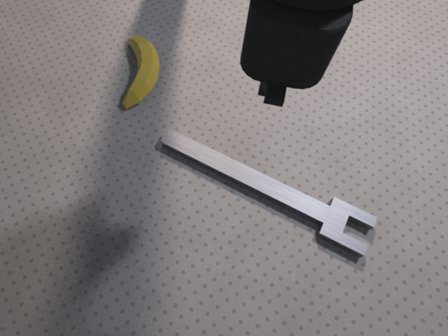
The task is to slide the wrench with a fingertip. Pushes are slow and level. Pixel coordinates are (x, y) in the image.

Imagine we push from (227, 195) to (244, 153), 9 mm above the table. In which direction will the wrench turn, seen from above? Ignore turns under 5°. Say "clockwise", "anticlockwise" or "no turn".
clockwise
